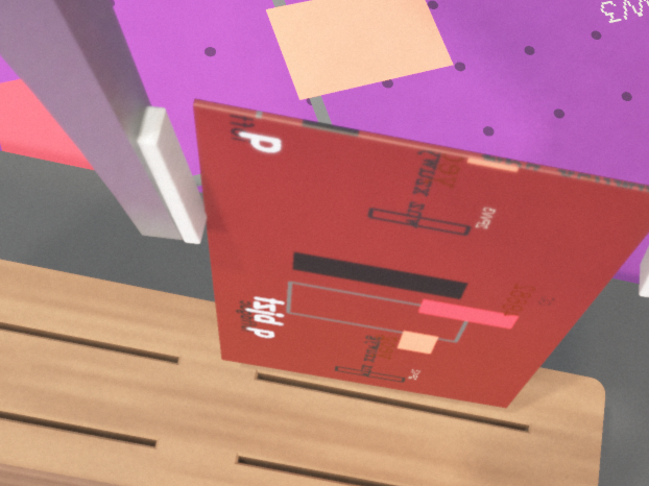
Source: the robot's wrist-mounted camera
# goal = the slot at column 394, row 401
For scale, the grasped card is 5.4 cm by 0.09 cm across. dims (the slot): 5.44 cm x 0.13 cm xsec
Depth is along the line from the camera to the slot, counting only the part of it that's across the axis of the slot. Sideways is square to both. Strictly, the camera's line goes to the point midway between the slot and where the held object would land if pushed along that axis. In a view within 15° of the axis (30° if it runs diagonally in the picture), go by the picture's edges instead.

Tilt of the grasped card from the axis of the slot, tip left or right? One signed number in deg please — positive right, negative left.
0

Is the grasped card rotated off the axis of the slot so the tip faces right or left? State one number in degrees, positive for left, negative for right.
0

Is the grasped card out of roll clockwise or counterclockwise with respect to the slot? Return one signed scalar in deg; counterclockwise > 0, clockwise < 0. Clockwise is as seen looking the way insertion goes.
1

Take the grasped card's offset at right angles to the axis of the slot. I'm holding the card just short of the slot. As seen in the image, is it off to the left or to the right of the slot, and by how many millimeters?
To the left, 7 mm
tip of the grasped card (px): (365, 382)
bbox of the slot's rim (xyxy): [261, 372, 524, 430]
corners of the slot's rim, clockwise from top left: (263, 372), (524, 423), (523, 430), (261, 378)
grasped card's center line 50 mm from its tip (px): (399, 277)
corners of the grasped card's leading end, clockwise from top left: (230, 356), (499, 402), (499, 407), (229, 361)
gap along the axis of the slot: 0.009 m
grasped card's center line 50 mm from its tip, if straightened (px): (402, 278)
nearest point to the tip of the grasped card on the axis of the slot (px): (401, 388)
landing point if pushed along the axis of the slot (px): (361, 396)
